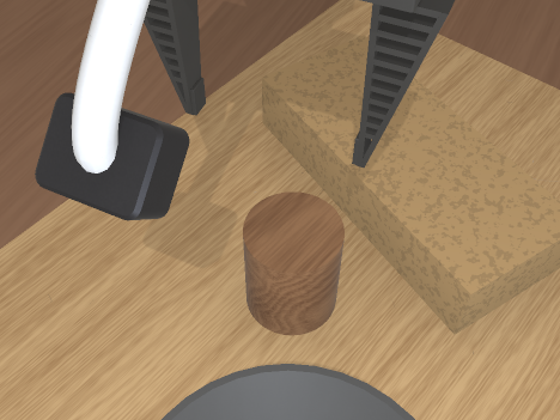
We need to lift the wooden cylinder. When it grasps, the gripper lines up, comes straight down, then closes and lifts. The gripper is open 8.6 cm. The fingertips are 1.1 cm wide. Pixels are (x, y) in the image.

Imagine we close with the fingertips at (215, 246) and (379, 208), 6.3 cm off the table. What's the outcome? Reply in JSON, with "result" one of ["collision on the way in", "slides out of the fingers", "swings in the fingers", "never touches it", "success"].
{"result": "never touches it"}
